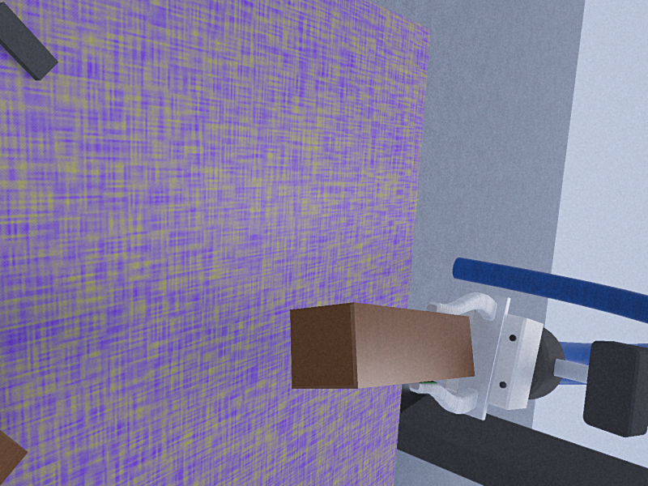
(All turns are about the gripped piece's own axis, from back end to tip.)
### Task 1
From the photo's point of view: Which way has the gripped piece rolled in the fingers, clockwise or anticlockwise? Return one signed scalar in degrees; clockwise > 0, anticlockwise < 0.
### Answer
-17
